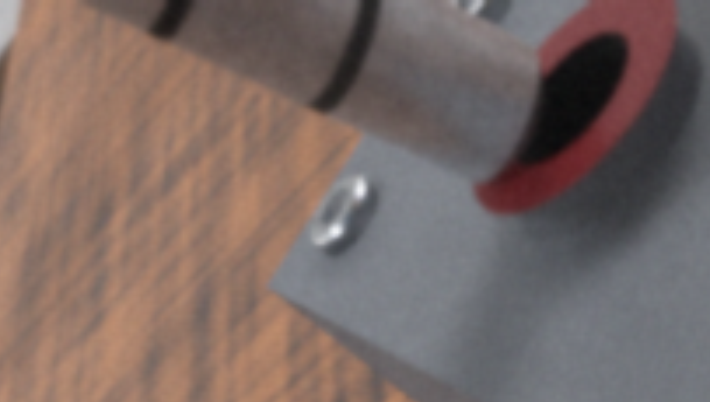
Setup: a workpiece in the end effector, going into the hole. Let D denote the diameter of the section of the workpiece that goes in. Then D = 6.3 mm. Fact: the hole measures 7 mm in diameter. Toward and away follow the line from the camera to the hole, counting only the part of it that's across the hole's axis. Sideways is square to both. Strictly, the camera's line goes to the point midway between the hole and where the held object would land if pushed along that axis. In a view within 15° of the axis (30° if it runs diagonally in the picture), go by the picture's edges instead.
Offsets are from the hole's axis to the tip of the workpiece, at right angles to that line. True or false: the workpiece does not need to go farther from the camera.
True

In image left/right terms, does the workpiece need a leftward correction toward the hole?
No

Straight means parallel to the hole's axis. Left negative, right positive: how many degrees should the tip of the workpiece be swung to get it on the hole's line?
-16°

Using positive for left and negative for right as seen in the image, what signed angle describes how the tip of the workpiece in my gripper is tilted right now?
-16°

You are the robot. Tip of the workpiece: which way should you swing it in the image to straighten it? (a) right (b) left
b
